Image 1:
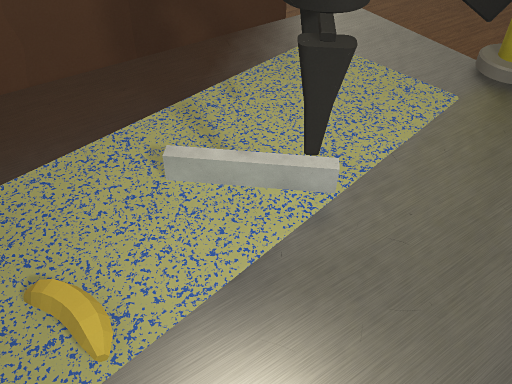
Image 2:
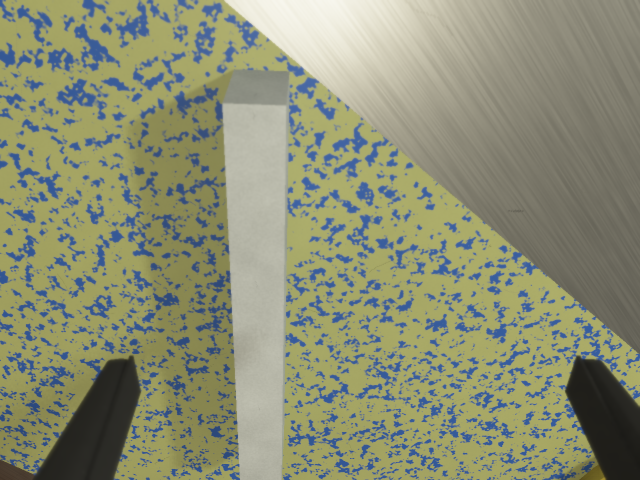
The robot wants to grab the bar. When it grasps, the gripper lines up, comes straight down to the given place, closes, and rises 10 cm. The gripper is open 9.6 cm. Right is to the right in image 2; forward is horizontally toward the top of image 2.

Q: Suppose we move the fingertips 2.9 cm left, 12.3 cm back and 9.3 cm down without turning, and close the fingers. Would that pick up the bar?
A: Yes.

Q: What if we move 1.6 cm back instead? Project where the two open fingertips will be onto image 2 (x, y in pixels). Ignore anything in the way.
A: (148, 421) and (555, 420)

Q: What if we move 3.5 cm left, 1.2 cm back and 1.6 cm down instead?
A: (23, 363) and (402, 363)
